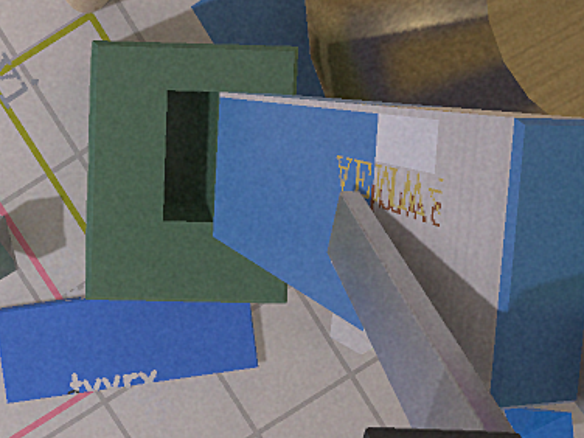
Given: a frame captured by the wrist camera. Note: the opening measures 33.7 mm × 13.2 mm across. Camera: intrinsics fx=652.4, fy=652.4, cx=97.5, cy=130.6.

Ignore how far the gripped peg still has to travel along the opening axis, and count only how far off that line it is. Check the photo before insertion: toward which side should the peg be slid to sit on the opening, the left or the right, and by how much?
The left, 7.7 mm

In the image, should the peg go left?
Yes

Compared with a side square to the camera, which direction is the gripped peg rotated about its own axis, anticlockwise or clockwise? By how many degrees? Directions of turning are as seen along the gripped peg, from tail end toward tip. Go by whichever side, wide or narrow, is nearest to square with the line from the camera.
17 deg anticlockwise

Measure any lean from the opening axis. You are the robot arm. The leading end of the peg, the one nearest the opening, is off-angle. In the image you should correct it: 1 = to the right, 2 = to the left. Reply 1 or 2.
1

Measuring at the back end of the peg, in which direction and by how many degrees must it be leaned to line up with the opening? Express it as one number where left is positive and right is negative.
+12°

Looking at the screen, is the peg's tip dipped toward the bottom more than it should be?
No

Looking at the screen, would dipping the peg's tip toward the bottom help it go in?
Yes

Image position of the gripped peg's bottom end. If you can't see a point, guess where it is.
(239, 164)

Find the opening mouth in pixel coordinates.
(190, 156)

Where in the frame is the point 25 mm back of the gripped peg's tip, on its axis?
(297, 183)

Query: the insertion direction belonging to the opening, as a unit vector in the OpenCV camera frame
[-0.02, -0.06, 1.00]

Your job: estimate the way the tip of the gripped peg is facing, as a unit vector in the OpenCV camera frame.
[-0.22, -0.09, 0.97]

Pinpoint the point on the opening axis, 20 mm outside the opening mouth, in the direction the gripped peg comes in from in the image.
(204, 165)

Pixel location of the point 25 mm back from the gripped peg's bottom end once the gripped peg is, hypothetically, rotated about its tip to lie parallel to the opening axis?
(271, 178)
